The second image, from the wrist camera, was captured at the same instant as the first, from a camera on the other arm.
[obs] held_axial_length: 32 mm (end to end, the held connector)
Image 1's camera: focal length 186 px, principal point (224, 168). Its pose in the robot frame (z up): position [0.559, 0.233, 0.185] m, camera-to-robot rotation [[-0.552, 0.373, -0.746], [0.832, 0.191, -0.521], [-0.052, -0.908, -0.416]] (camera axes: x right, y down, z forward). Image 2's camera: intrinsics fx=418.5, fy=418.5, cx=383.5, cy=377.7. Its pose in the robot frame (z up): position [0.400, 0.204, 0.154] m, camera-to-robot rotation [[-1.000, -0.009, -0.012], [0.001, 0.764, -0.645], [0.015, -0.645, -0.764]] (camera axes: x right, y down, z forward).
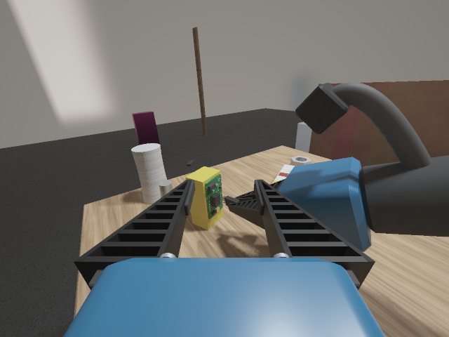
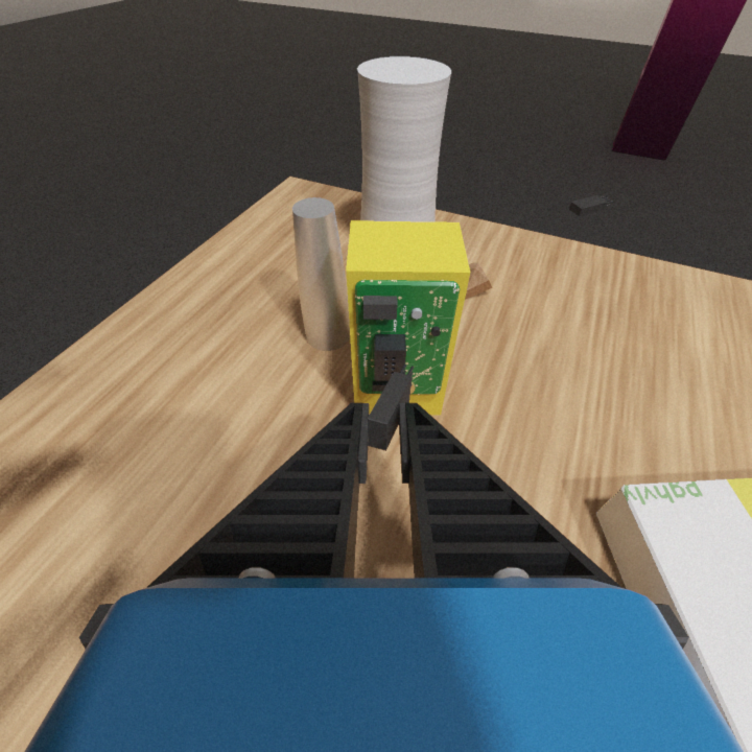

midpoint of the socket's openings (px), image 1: (218, 201)
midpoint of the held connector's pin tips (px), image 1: (223, 199)
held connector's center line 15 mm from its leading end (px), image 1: (230, 202)
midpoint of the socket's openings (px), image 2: (389, 366)
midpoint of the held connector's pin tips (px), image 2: (408, 375)
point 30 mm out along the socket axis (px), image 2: (390, 439)
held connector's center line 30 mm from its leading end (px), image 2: (378, 431)
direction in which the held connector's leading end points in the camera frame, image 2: [0.33, -0.55, 0.76]
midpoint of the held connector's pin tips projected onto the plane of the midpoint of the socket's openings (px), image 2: (407, 365)
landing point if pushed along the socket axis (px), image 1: (220, 198)
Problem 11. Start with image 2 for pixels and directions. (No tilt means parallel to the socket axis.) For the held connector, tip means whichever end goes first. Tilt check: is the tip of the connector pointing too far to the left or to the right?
right
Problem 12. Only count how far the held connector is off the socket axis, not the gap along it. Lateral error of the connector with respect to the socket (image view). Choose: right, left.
Right
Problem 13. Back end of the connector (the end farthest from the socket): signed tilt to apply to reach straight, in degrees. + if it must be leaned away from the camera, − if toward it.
15°
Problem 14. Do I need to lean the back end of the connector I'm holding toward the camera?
No.
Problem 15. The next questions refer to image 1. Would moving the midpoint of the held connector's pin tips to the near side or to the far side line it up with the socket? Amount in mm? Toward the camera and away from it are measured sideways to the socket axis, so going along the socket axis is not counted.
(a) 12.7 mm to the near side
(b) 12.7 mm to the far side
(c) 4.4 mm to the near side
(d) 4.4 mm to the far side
c
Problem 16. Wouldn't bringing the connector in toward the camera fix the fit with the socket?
Yes
